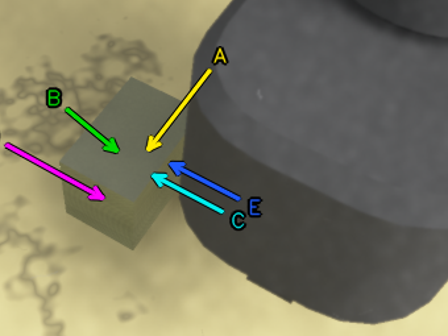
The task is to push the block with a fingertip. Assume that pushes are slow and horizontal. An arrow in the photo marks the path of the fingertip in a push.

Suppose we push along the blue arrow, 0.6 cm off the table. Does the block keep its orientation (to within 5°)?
No.
